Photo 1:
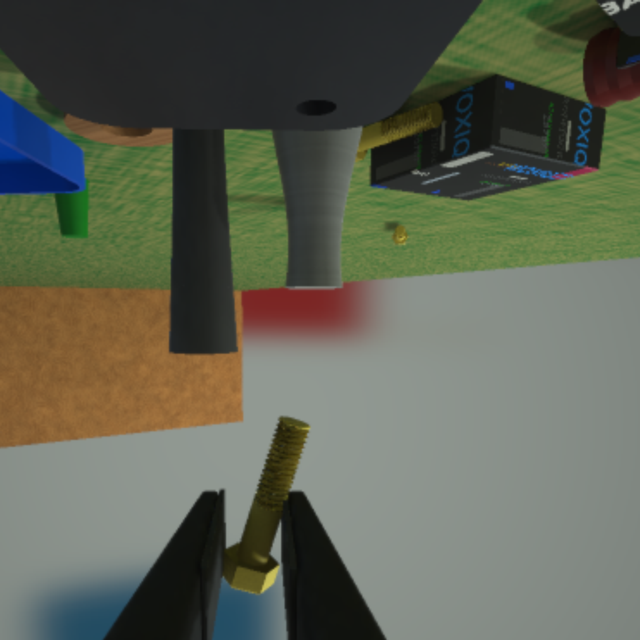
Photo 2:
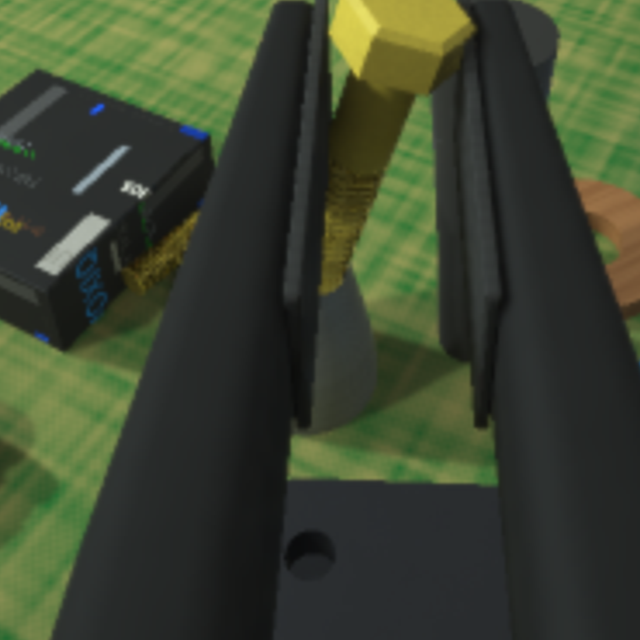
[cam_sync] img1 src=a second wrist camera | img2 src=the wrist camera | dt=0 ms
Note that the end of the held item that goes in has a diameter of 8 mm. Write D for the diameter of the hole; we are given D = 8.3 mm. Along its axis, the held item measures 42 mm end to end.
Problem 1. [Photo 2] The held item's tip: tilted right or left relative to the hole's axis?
left
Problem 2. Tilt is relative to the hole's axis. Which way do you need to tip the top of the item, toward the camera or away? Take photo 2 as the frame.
away
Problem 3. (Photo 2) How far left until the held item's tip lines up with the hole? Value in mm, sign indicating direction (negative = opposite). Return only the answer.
4
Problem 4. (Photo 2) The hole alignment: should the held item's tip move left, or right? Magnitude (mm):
left, 4 mm
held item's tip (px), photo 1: [294, 421]
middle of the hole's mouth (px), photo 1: [316, 107]
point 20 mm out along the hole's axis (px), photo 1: [314, 212]
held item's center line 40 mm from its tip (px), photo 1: [246, 573]
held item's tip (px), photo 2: [313, 270]
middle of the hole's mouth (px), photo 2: [310, 555]
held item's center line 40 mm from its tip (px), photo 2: [407, 16]
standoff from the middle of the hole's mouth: 65 mm
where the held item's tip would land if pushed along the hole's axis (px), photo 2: [331, 545]
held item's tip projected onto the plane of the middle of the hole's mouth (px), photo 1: [299, 110]
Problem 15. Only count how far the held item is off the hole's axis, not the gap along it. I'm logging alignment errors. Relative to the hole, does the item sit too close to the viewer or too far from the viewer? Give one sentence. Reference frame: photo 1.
It sits too far from the viewer.
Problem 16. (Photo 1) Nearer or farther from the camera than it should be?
farther
